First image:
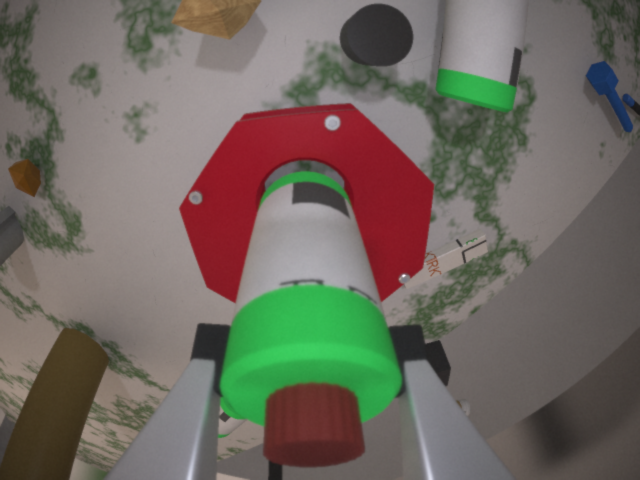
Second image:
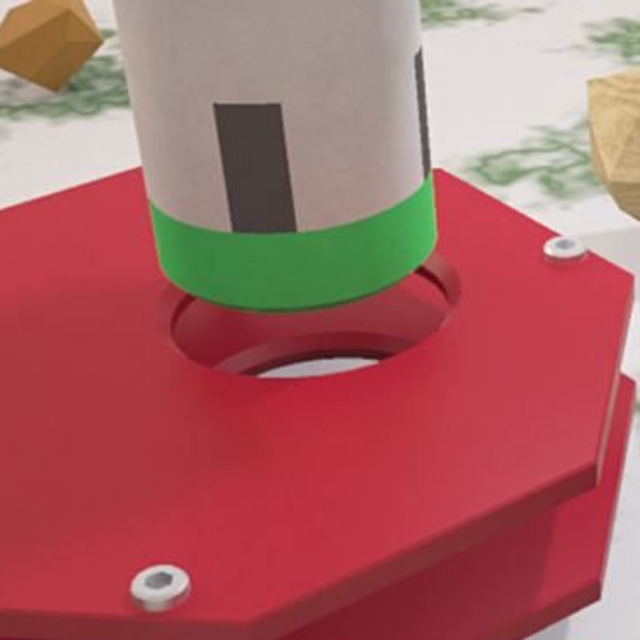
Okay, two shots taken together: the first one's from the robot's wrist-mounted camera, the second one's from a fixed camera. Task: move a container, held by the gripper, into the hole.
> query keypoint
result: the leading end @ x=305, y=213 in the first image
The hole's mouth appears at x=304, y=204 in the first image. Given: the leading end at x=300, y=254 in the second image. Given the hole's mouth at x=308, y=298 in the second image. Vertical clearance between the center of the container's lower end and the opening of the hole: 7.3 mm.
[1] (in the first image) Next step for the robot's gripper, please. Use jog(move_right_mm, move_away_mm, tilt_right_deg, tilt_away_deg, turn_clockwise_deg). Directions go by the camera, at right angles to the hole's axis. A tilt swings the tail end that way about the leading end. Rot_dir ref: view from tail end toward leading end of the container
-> jog(0.0, -0.4, 0, 0, 0)
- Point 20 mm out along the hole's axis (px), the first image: x=305, y=227
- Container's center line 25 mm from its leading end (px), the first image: x=306, y=245
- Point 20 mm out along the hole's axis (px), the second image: x=291, y=172
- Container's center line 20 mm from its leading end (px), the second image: x=283, y=123
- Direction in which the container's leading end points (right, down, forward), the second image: [0.03, 0.81, 0.58]
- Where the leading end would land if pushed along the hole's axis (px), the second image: x=306, y=298
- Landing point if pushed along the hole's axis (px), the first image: x=304, y=205
